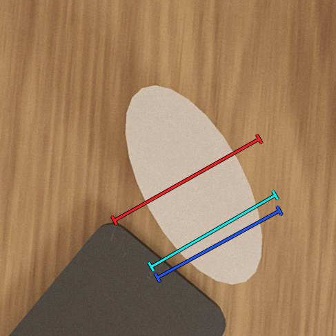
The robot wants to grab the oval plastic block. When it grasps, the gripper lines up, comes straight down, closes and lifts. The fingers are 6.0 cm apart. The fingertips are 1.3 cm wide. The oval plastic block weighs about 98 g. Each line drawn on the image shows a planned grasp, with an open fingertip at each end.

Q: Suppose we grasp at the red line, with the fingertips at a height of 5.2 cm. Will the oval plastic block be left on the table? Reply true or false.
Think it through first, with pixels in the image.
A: Open fingertips: (114, 220) and (259, 138)
Way in: clear.
Between the pads: nothing. They close 0.7 cm short of it.
Answer: true
